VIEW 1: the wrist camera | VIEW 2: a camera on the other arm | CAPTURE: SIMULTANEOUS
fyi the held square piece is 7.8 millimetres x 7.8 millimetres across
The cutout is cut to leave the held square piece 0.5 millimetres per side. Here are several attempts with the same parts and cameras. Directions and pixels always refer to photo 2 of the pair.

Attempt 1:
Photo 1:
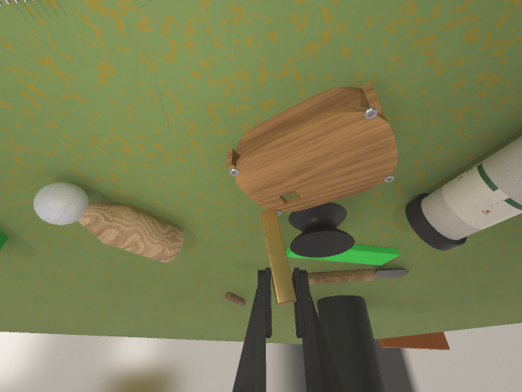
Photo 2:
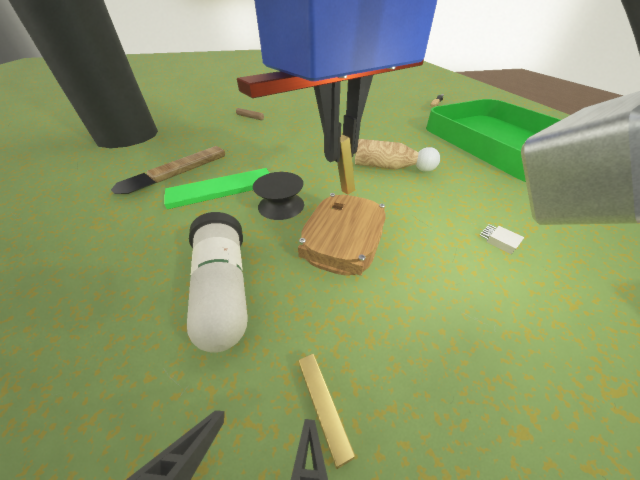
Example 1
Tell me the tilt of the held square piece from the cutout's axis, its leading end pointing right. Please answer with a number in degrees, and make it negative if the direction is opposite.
10.1
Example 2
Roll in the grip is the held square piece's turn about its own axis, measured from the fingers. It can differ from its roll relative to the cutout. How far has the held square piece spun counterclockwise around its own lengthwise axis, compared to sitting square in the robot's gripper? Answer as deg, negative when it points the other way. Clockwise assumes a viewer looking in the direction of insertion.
-0.4
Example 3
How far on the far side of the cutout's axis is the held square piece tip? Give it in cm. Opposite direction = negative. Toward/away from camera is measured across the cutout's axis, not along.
0.9
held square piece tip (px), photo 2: (348, 190)
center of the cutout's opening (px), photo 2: (336, 205)

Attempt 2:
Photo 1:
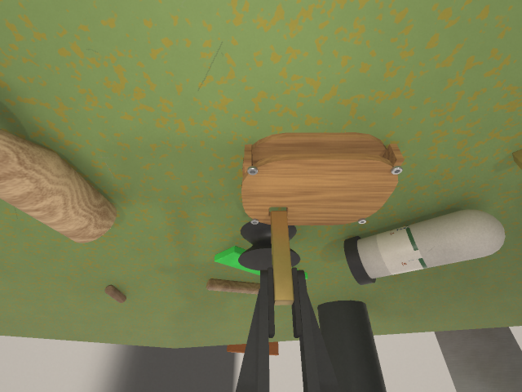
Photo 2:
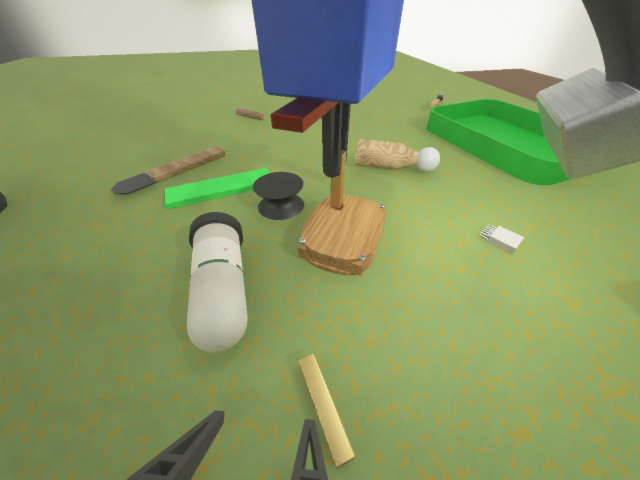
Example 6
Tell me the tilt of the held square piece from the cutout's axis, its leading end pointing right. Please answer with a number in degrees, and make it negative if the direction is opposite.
-0.2
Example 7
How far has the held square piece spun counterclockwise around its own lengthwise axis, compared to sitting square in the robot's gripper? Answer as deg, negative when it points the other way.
0.0
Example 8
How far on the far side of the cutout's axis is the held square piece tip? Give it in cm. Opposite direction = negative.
0.0
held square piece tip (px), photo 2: (336, 204)
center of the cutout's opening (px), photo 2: (336, 205)

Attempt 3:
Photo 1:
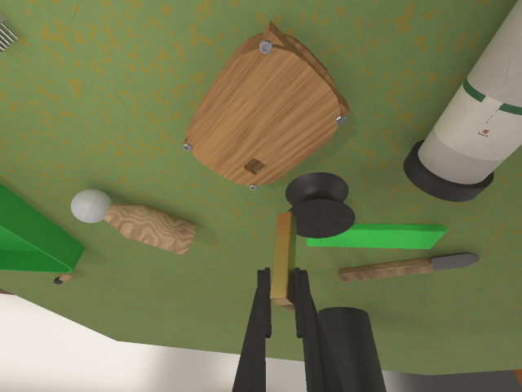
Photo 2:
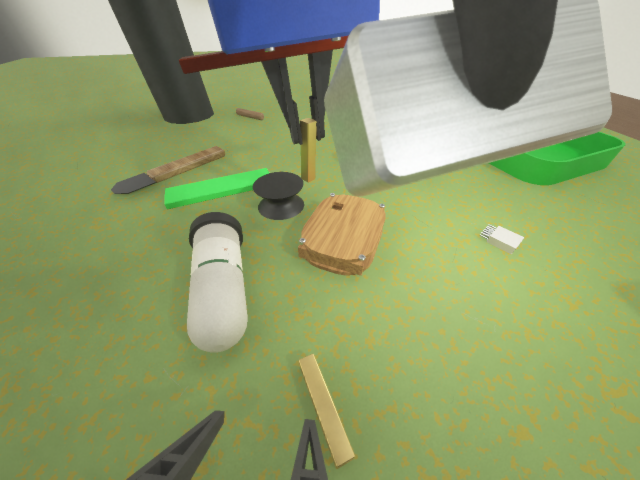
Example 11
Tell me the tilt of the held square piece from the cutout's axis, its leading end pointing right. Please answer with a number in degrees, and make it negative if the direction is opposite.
-2.5
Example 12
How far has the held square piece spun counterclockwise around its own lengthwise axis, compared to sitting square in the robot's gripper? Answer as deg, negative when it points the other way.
28.5
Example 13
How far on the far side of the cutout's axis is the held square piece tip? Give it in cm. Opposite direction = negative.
1.0
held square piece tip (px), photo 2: (308, 178)
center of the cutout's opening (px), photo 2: (336, 205)

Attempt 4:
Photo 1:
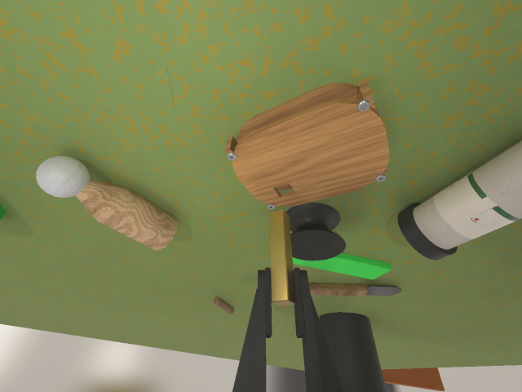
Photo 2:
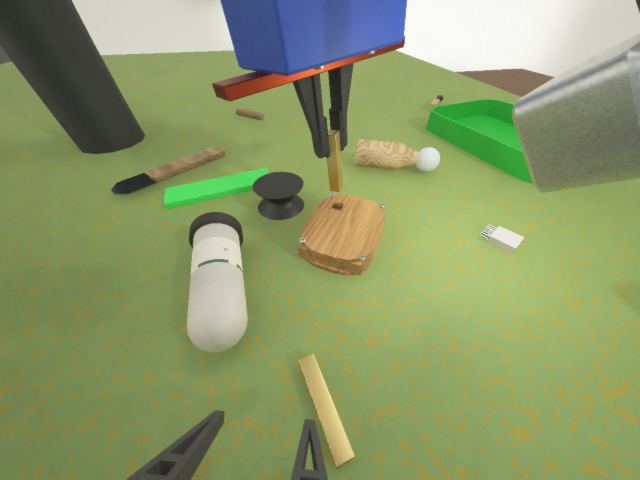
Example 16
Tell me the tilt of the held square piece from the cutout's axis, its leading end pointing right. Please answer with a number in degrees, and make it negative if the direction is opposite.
6.1
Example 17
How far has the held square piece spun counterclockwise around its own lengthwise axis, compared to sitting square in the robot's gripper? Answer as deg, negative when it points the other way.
29.6
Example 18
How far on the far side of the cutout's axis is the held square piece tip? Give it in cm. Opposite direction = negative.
0.4
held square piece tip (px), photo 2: (336, 188)
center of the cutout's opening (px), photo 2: (336, 205)

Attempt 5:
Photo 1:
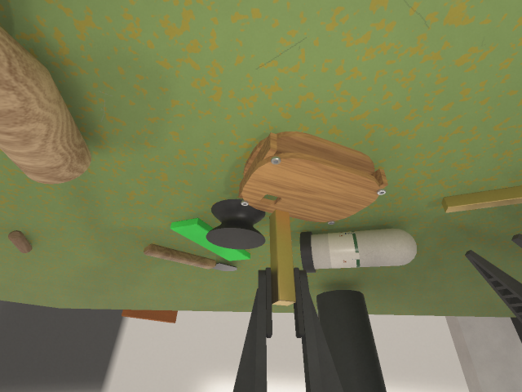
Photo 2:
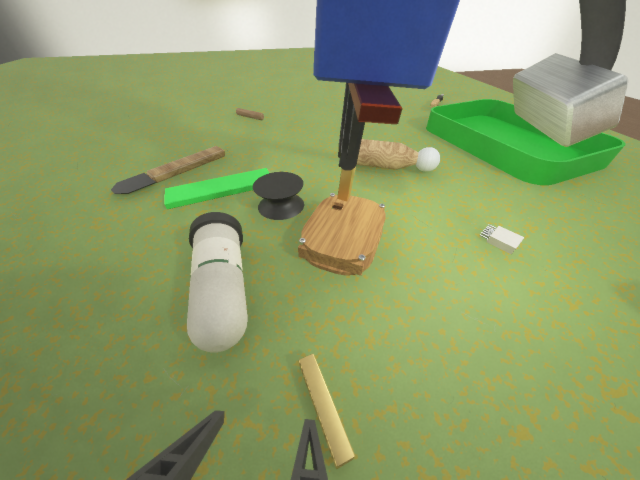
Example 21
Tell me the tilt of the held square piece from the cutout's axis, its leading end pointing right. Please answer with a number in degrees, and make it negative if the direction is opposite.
-4.8
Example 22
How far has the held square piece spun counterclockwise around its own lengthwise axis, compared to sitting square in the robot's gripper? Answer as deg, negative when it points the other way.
-22.2
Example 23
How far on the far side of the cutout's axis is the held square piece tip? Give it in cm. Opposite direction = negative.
-0.4
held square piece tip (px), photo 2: (343, 197)
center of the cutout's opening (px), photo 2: (336, 205)
